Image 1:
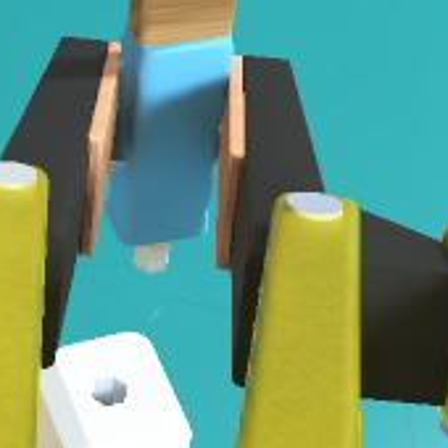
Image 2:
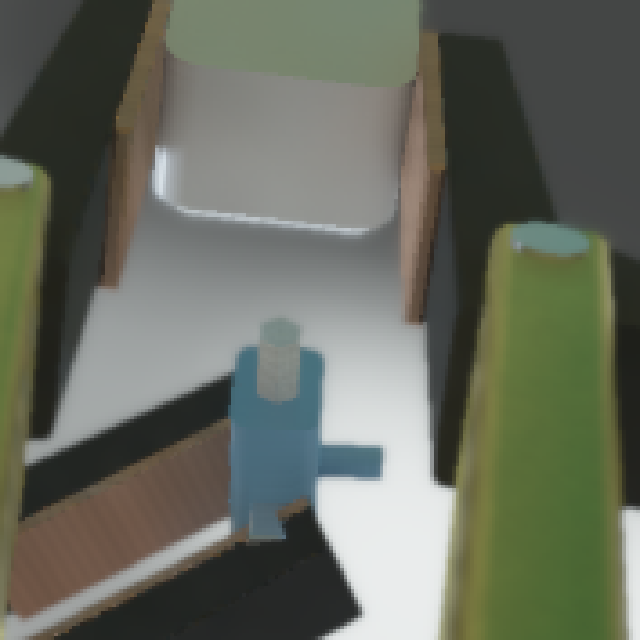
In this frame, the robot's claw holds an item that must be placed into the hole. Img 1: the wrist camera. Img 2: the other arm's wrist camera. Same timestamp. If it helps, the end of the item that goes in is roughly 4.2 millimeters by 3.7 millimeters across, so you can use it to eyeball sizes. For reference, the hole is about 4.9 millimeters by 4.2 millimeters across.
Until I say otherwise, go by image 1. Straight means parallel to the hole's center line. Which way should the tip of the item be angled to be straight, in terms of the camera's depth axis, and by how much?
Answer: Away from the camera, 5°
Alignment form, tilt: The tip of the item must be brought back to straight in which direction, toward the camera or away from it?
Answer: The tip must be brought back 5° away from the camera.
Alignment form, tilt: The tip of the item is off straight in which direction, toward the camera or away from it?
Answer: The tip is off straight by 5° toward the camera.
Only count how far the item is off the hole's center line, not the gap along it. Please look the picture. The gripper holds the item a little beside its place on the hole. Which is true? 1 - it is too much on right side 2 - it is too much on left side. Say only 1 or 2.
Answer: 1
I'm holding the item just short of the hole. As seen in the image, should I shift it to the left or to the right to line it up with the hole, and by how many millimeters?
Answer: To the left, 3.3 mm
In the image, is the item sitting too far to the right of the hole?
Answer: Yes
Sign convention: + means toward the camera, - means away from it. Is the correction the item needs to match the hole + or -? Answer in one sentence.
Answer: The correction is +.
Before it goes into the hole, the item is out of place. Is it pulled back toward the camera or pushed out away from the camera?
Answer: Pushed out
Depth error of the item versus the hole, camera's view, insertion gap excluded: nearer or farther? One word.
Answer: farther
